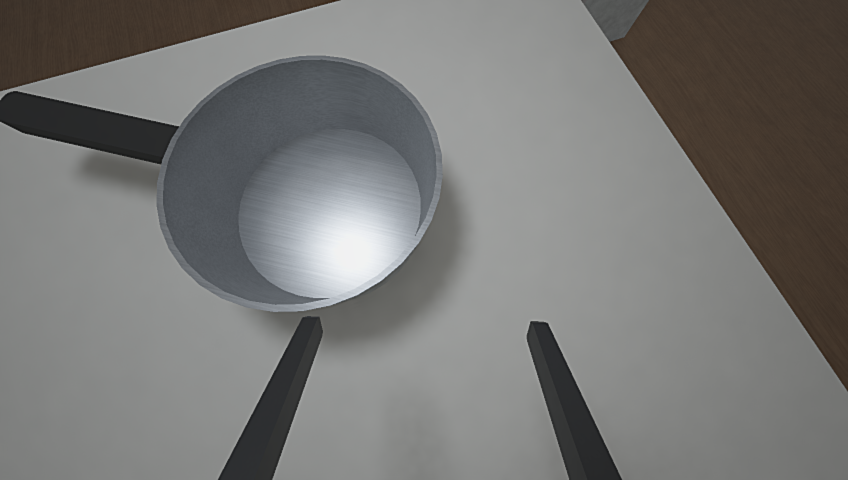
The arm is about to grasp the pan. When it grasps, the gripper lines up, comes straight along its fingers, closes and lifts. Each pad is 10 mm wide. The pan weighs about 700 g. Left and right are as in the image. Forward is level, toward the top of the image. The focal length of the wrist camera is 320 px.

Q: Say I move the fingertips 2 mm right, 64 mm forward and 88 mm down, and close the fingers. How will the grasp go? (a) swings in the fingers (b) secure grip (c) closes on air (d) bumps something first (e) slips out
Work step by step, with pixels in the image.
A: Open fingertips: (371, 231) and (482, 233)
Their height above the table: 17 mm
Way in: a finger hits the pan at (342, 298).
Answer: d

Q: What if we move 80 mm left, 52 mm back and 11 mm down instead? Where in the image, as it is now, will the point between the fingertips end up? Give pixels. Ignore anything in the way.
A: (198, 478)

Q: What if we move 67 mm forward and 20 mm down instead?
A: (424, 184)

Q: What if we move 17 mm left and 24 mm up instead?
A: (366, 324)

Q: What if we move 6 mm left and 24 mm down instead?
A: (411, 327)

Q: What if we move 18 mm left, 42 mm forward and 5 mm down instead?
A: (382, 223)

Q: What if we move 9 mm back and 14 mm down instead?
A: (424, 349)

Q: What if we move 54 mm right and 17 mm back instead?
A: (579, 376)

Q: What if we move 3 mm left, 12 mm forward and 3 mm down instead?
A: (416, 293)
